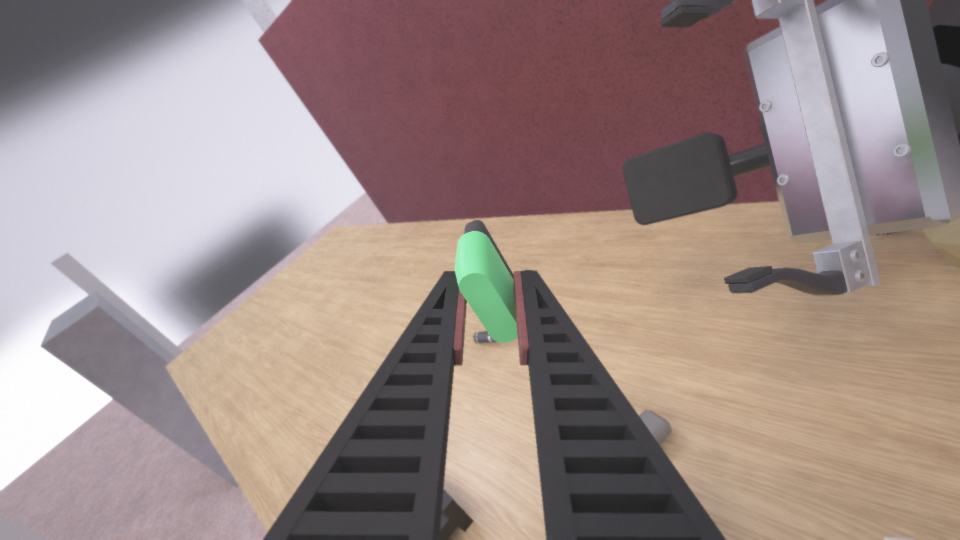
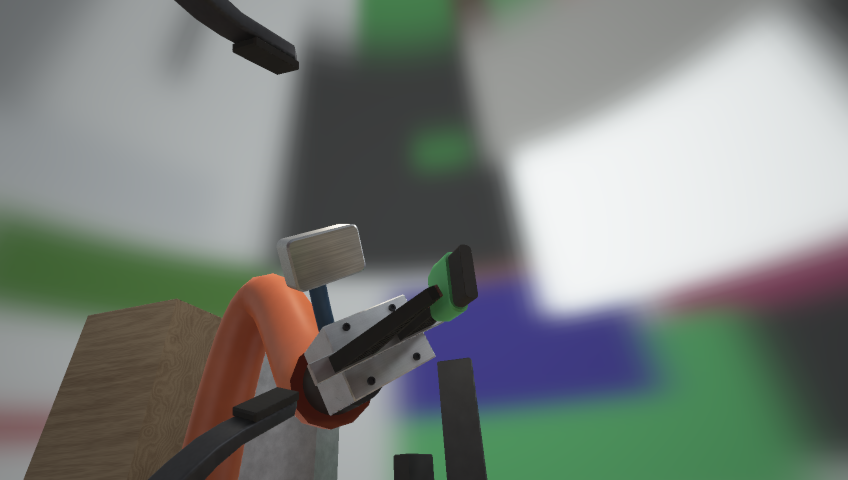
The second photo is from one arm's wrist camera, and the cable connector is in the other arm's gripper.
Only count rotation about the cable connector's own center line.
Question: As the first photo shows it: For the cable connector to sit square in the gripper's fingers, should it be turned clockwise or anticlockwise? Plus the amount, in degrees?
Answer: Clockwise, 27°
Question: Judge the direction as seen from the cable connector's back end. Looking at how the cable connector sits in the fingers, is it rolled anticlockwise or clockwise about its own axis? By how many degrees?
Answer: Anticlockwise, 27°
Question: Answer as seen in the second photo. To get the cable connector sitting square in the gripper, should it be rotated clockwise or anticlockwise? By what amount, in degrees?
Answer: Anticlockwise, 27°
